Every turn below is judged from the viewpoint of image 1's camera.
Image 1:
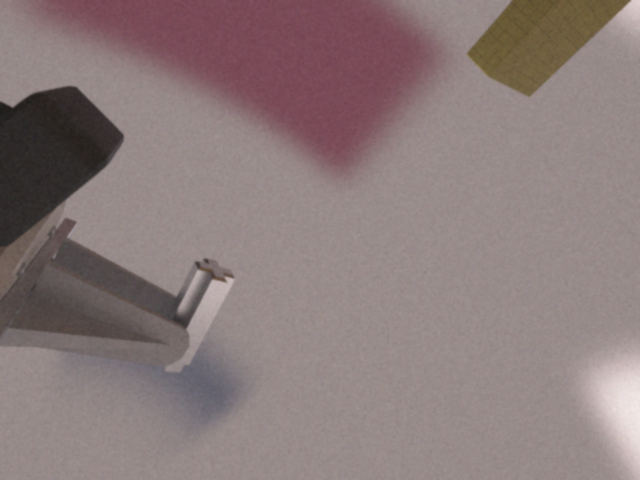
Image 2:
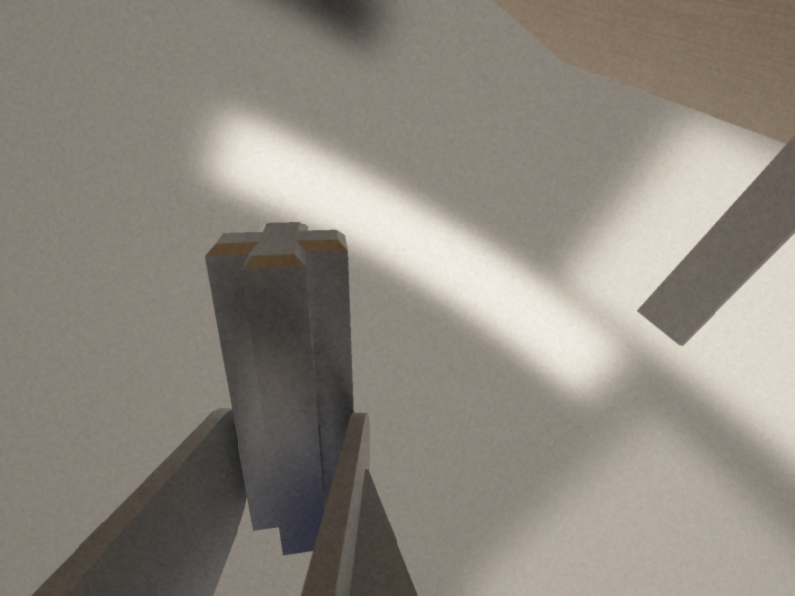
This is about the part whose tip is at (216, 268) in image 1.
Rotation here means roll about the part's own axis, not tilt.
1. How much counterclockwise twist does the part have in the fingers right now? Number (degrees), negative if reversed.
11.0
